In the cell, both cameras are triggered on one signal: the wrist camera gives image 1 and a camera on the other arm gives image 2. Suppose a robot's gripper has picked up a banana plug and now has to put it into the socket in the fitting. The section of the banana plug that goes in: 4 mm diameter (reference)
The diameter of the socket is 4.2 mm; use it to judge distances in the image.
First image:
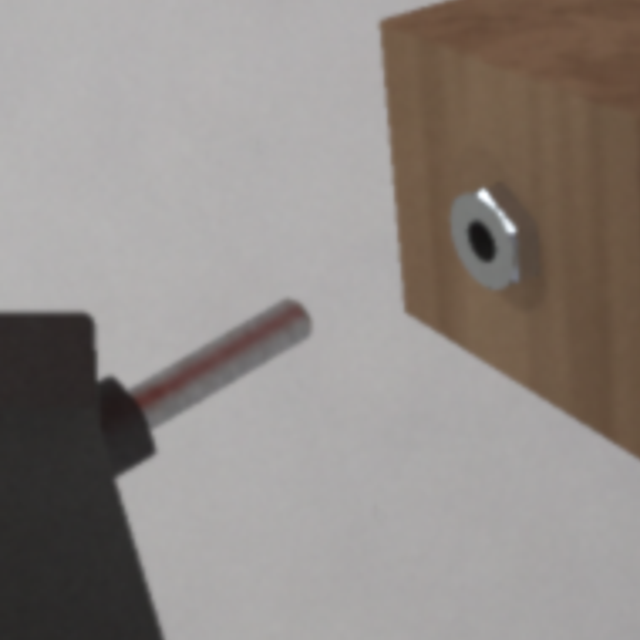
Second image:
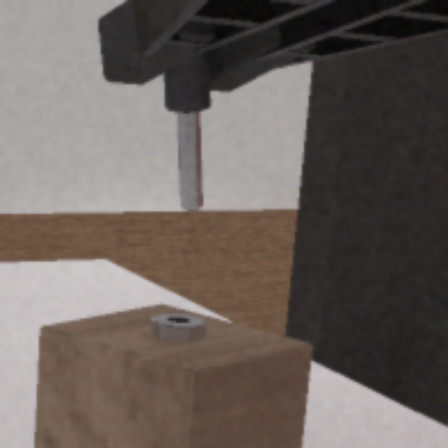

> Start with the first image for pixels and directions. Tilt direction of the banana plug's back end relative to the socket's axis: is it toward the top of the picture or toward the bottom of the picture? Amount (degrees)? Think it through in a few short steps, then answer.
Tip at (302, 314)
20 mm back along its center line: (111, 426)
If it were straight, that would be at (99, 387)
The difference has a component of 41.2 px toward the bottom of the picture
At about 12.04 px/mm, that's 41.2 / 12.04 = 3.4 mm
Its back end leans asin(3.4 / 20) = 10° that way, so its tip points toward the top of the picture
Answer: down, 10 degrees
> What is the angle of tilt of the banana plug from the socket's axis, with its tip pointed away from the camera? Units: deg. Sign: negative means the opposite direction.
-5
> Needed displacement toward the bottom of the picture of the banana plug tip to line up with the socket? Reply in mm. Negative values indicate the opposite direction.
-0.8
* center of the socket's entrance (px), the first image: (482, 241)
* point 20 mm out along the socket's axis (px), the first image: (297, 307)
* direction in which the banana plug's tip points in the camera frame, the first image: [0.86, -0.44, 0.26]
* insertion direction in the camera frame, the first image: [0.91, -0.26, 0.31]
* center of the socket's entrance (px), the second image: (179, 320)
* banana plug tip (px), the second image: (191, 208)
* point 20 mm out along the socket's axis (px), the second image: (187, 208)
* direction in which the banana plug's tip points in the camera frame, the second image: [0.04, 0.87, 0.50]
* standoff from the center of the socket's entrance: 20.2 mm
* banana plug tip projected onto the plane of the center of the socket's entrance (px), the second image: (183, 321)
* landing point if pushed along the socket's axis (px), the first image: (489, 247)
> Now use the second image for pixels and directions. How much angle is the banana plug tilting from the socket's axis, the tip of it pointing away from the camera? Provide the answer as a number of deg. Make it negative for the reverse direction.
9
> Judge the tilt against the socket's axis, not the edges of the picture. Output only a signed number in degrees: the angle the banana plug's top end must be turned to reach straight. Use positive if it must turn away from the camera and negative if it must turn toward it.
9
